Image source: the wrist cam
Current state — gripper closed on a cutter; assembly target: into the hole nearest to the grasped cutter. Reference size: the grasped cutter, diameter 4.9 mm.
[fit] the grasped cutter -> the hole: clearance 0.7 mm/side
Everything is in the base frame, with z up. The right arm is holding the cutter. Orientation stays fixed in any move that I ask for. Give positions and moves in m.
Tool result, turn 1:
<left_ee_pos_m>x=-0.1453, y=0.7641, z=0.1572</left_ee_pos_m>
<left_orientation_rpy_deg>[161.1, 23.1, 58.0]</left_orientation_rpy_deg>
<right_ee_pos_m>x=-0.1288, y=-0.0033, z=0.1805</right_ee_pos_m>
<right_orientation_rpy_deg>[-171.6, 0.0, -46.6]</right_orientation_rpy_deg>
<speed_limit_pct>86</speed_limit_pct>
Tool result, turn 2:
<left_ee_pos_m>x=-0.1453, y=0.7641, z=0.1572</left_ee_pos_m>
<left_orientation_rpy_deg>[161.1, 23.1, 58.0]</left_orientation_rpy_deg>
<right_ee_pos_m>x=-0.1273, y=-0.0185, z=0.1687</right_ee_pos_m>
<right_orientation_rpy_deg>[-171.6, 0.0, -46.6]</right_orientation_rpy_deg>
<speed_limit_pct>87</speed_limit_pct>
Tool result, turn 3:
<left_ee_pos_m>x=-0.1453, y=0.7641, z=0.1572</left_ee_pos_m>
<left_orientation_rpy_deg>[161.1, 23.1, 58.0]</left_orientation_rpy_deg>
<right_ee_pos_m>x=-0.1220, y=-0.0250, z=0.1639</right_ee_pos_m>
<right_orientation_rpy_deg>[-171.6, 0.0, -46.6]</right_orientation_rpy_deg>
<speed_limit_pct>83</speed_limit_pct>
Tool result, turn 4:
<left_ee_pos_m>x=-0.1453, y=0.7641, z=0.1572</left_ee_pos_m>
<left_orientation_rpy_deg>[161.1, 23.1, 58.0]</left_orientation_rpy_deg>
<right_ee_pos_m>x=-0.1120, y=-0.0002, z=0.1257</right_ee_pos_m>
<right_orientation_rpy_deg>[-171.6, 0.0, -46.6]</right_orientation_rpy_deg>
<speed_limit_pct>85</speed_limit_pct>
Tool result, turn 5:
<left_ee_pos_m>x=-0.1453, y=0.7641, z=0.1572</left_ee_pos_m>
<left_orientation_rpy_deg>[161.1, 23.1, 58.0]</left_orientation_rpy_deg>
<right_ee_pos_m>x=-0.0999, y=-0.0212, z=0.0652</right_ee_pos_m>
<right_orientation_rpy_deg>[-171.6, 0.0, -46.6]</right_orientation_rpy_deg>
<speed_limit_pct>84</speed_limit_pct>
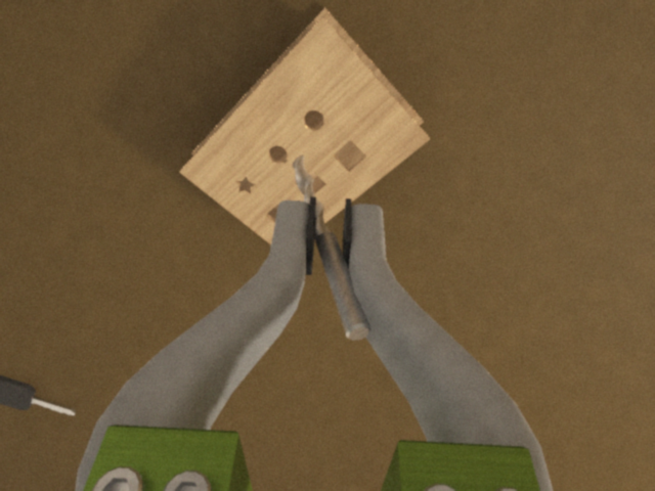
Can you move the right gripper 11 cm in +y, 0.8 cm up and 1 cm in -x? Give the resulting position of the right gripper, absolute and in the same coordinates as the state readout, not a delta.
x=-0.1099, y=0.0888, z=0.0732
